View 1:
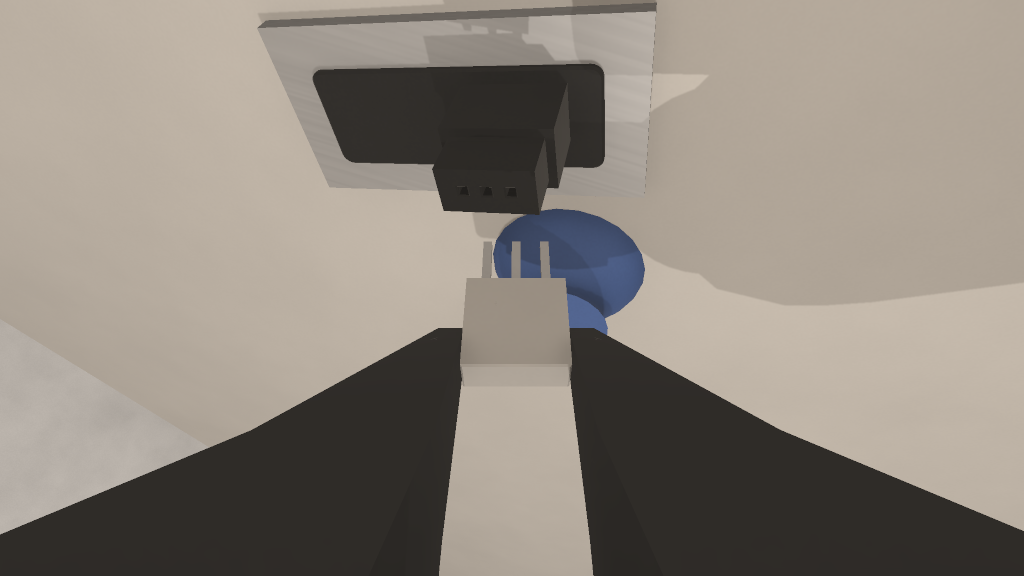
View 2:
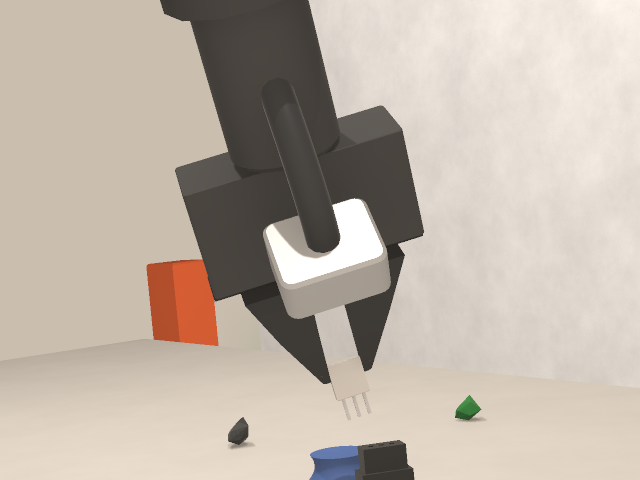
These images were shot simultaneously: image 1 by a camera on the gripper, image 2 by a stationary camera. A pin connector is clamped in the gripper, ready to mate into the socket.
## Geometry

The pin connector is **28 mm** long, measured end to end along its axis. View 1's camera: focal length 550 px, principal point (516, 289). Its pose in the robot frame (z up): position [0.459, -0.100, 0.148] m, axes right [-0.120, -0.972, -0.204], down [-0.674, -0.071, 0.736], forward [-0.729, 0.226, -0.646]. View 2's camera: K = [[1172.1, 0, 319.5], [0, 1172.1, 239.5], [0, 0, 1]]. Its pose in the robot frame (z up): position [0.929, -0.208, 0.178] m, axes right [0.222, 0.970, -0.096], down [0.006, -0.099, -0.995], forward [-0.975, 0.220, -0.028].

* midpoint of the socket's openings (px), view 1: (486, 192)
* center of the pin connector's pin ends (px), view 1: (516, 244)
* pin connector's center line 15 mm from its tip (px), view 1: (516, 309)
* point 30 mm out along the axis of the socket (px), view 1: (443, 303)
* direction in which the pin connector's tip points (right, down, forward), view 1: [0.00, -0.76, 0.65]
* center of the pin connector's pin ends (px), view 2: (359, 416)
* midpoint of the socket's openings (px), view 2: (381, 444)
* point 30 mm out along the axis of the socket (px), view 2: (375, 382)
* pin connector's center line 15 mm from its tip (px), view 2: (350, 386)
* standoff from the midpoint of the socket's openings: 0.0149 m
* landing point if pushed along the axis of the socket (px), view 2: (362, 447)
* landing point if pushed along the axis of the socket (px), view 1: (531, 193)
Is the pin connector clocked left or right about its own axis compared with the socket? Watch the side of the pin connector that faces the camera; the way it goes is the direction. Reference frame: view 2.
left
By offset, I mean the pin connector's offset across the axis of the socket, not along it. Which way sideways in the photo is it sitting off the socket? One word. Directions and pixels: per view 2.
left
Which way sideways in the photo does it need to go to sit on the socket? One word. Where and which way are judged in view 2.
right
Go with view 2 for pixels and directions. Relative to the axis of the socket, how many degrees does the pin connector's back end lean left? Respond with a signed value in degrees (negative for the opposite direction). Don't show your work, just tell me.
12
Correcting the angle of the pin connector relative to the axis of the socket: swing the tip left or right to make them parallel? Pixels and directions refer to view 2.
left
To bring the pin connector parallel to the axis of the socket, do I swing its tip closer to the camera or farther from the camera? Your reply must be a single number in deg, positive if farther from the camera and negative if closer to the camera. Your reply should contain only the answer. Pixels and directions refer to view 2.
-1
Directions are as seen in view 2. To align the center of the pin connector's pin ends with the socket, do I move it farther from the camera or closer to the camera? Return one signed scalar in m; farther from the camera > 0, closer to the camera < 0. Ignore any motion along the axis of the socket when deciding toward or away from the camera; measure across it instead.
0.0024
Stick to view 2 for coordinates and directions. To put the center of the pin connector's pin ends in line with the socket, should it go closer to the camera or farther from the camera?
farther
